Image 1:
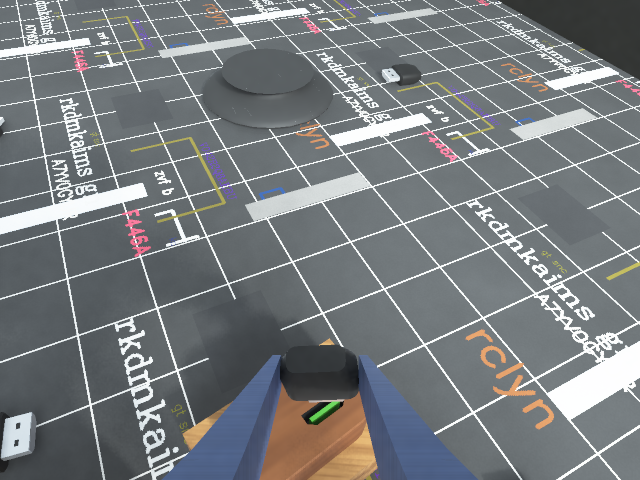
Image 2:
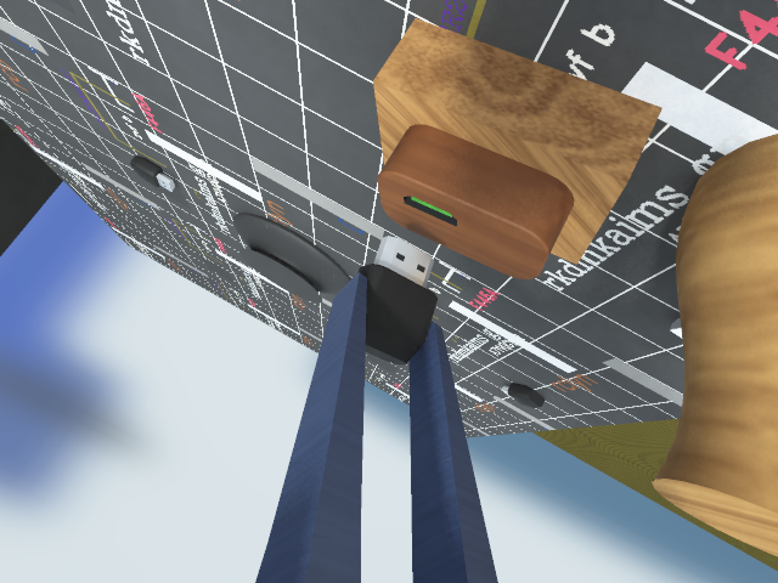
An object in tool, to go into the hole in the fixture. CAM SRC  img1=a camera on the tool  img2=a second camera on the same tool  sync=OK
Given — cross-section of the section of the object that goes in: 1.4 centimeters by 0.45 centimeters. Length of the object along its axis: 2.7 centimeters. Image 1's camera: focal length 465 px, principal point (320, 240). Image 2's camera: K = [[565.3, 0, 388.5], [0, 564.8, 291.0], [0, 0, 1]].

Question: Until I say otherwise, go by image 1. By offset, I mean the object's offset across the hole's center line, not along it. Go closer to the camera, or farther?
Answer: Farther.

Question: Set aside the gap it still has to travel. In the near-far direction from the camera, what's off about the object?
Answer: It's too near the camera.

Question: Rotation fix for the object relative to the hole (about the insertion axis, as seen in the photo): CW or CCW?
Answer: CCW

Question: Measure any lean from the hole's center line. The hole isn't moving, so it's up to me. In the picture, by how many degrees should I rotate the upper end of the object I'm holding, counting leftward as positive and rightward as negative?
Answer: -8°

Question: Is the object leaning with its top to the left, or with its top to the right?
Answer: Top to the left

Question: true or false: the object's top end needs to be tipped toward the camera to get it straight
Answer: false

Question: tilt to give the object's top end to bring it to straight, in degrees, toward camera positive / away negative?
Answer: -7°

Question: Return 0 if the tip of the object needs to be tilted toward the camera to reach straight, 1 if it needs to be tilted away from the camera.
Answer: 0
